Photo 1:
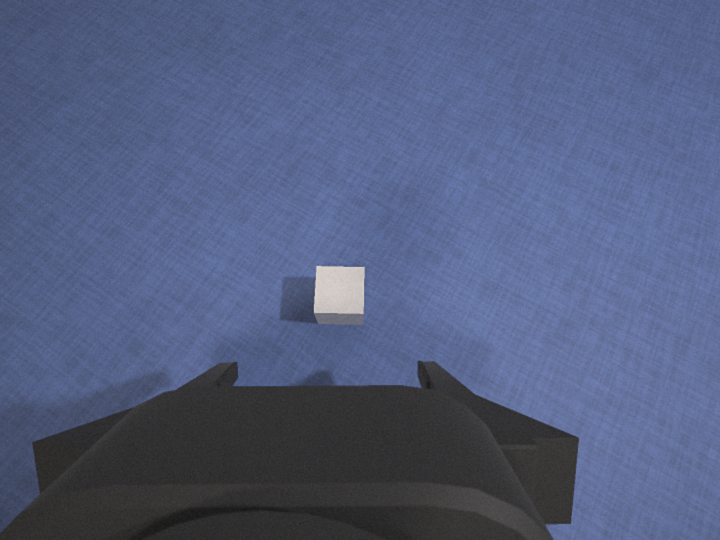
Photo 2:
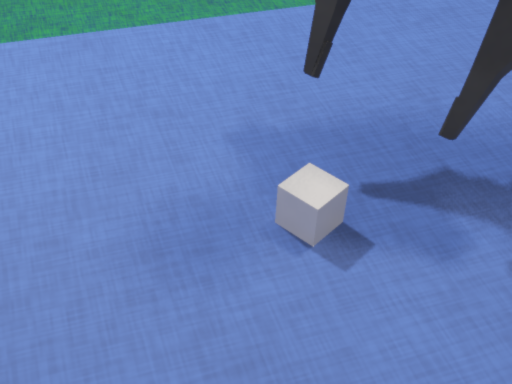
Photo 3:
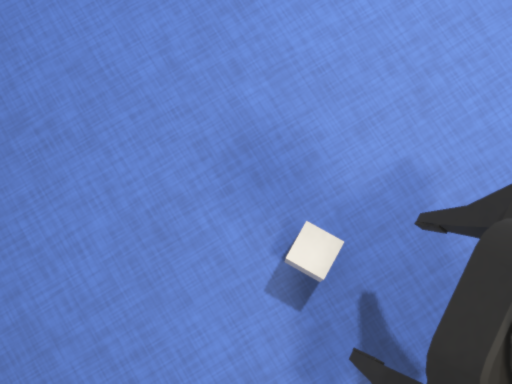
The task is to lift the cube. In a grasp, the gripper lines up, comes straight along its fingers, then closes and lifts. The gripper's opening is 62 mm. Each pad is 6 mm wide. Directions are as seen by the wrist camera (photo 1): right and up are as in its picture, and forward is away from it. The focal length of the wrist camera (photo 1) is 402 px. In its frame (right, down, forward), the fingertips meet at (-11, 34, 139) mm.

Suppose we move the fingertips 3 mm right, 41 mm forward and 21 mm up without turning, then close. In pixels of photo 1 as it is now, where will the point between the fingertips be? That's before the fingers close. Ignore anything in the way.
(341, 298)

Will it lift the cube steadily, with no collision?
Yes.

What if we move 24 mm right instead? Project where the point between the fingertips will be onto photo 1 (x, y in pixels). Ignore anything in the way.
(396, 368)
